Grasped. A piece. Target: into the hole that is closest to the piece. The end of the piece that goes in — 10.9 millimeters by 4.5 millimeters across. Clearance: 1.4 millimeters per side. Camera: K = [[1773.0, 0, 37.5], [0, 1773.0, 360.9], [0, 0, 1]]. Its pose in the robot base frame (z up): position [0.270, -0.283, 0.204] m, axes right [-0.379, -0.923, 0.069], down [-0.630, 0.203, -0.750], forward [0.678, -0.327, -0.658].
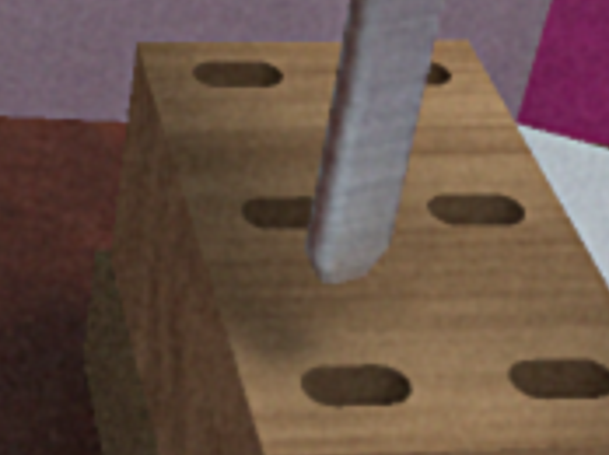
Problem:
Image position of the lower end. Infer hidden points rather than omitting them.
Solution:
(342, 273)
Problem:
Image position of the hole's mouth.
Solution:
(356, 385)
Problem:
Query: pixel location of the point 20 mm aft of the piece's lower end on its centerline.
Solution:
(372, 120)
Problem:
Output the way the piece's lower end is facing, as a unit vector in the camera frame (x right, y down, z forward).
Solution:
[-0.06, 0.79, 0.61]
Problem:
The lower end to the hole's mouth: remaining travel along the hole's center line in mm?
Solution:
16.0 mm
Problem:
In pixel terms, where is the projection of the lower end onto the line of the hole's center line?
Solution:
(382, 281)
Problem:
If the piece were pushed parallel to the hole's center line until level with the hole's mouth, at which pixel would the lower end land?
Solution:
(318, 377)
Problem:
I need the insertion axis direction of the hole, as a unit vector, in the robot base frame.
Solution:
[0.00, 0.00, -1.00]
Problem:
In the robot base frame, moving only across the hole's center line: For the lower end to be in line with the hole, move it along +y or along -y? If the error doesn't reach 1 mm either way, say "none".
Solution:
-y
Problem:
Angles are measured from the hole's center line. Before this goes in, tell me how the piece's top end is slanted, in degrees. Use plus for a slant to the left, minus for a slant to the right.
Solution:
+2°
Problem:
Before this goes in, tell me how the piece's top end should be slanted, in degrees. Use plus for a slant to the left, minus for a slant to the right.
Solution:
-2°
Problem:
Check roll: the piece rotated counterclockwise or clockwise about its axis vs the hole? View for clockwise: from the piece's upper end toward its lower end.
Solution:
counterclockwise
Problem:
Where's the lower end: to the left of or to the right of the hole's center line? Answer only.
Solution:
left
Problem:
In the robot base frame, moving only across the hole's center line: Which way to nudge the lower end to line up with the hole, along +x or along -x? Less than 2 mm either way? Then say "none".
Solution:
-x
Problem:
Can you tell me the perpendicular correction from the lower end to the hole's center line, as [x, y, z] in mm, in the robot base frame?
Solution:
[-2.7, -3.7, 0.0]
